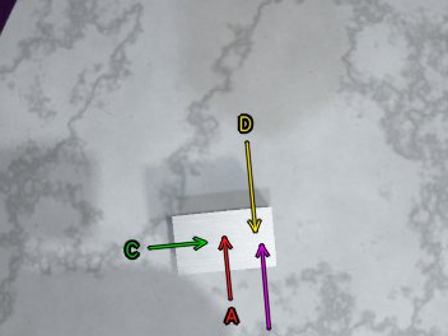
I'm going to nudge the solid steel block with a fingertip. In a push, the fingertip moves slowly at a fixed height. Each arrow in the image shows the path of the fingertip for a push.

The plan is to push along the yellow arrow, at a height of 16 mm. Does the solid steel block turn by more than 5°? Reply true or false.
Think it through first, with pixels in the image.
The push goes from (247, 142) to (255, 231).
In the image, it goes mostly down.
The center of mass is at (225, 239).
The push's line passes right of the center of mass.
Pushing down, right of the center of mass, turns it clockwise.
Answer: true
